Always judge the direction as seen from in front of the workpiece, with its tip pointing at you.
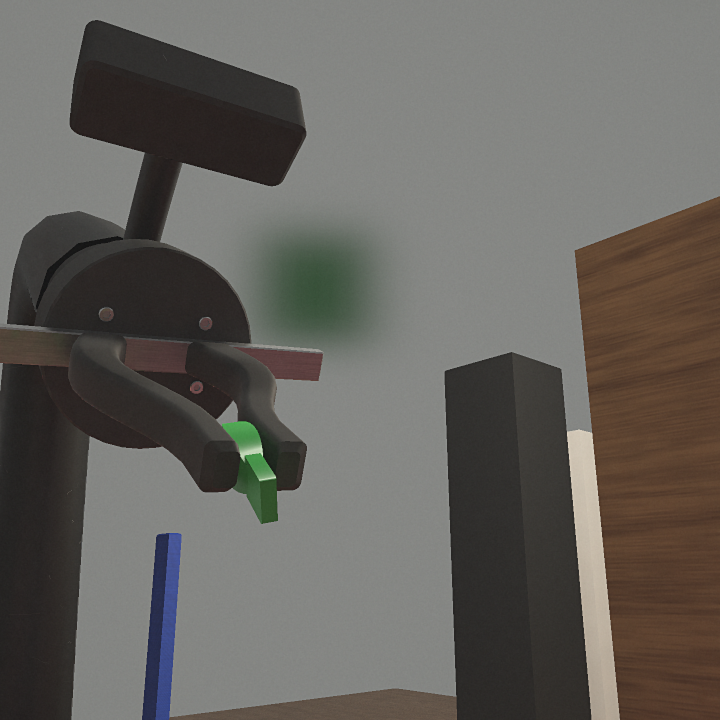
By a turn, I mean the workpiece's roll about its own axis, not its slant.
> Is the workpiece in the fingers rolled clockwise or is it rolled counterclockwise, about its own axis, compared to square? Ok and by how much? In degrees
12° counterclockwise
